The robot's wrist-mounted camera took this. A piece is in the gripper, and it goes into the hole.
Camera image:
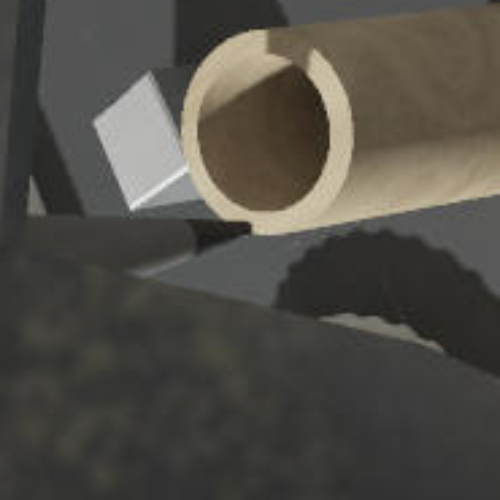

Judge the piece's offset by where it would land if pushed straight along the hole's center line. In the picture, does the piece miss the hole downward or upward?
It misses downward in the picture.
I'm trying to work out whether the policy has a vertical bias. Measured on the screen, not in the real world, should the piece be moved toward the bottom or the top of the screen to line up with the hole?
Top
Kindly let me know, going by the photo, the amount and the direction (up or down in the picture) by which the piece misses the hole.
Down, 10.2 mm
